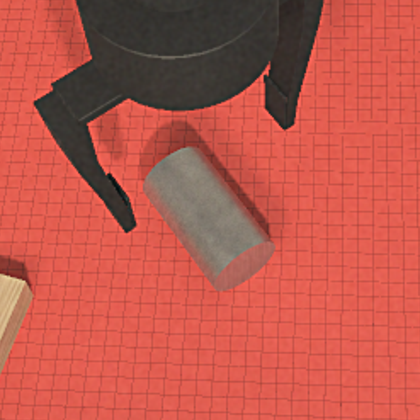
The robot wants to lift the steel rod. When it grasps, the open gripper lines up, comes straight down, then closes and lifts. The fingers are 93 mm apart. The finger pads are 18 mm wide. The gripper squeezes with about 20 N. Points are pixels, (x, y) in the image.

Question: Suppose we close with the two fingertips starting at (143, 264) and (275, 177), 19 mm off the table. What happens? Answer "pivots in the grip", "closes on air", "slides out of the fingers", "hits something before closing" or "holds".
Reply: holds
